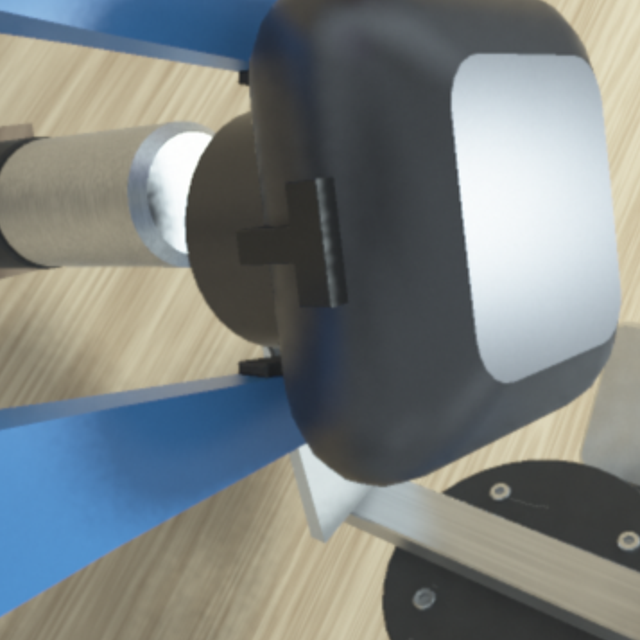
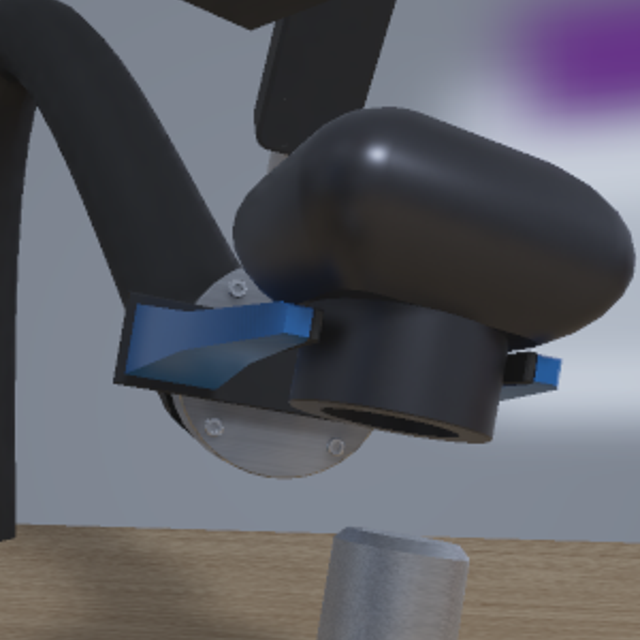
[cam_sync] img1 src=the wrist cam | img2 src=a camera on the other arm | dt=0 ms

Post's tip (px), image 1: (197, 193)
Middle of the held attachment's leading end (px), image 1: (279, 227)
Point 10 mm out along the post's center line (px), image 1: (240, 191)
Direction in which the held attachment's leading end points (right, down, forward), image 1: [-0.78, 0.05, 0.62]
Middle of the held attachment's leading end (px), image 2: (389, 423)
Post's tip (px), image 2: (403, 535)
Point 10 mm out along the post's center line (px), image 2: (412, 476)
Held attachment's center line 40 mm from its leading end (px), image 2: (432, 195)
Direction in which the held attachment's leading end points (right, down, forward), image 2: [-0.19, 0.98, -0.11]
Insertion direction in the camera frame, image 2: [-0.17, 0.98, -0.09]
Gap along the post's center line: 18.1 mm
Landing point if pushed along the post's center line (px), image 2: (371, 530)
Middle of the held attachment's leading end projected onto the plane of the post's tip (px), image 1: (197, 229)
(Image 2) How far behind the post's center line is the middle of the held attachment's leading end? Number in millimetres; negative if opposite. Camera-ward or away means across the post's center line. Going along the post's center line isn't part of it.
-1.8
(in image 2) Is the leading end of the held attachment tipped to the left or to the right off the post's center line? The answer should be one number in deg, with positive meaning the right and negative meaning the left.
-1
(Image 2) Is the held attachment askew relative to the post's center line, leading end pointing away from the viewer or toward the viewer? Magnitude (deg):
Toward, 1°
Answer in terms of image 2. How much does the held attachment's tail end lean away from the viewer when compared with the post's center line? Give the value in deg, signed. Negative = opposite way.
+1
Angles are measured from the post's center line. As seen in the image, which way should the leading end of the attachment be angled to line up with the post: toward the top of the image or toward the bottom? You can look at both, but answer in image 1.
top
